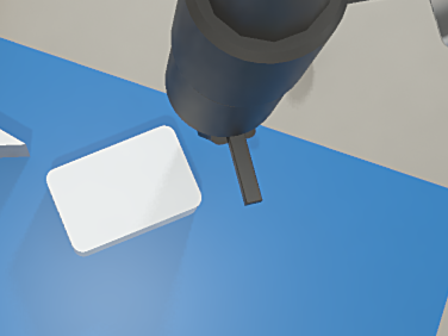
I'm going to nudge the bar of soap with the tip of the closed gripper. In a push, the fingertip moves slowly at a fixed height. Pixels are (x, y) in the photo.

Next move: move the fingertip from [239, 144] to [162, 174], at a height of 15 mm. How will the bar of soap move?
It slides along with almost no turn.
